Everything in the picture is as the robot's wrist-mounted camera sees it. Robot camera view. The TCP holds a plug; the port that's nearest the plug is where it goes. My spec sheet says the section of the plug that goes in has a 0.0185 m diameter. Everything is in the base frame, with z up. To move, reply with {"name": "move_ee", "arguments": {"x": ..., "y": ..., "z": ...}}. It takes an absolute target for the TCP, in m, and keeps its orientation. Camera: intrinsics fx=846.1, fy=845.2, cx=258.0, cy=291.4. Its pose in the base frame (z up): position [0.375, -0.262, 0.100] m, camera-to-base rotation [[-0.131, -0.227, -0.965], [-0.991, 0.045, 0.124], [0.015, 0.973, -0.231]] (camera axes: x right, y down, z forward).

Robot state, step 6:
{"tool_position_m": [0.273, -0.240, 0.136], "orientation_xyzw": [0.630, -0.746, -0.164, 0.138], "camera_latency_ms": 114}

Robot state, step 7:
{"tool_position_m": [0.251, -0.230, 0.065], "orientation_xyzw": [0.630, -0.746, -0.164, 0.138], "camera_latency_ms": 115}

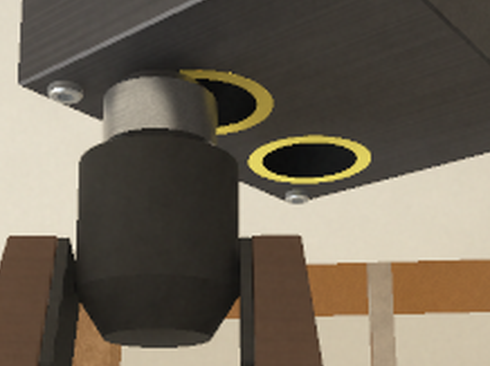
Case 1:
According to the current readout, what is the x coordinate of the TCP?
0.251 m
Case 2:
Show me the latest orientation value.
[0.630, -0.746, -0.164, 0.138]
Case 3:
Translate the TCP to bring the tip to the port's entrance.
{"name": "move_ee", "arguments": {"x": 0.244, "y": -0.235, "z": 0.065}}
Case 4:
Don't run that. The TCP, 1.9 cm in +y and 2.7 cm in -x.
{"name": "move_ee", "arguments": {"x": 0.224, "y": -0.211, "z": 0.065}}
